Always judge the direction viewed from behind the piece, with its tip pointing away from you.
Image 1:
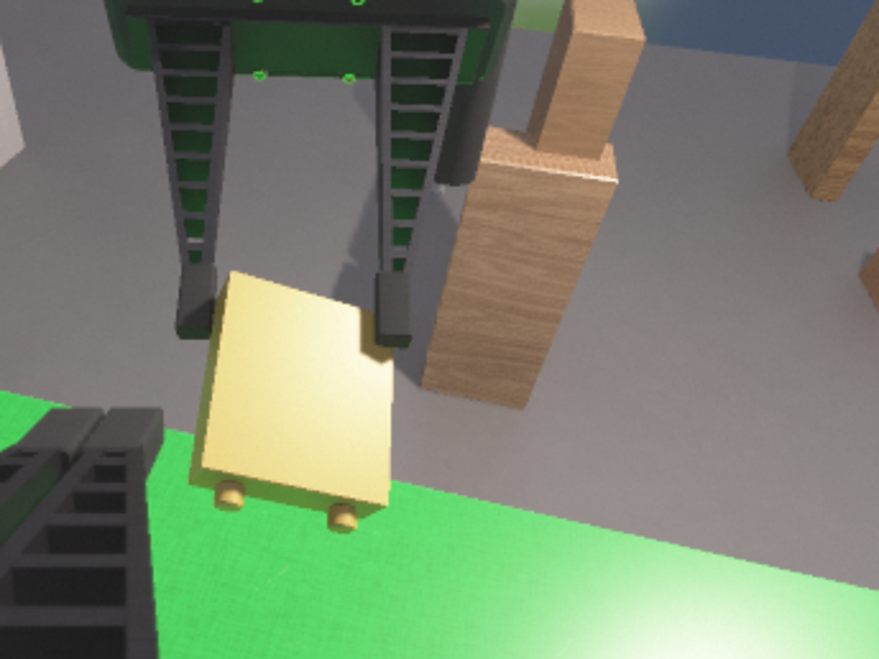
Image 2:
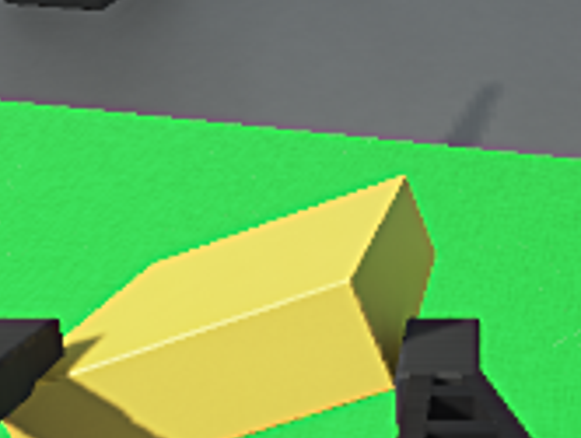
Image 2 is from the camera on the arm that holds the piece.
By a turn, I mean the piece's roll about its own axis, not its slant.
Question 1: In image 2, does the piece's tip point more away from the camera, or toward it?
away
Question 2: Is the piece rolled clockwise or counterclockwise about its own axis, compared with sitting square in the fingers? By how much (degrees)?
counterclockwise, 20°
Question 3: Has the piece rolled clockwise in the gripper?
no
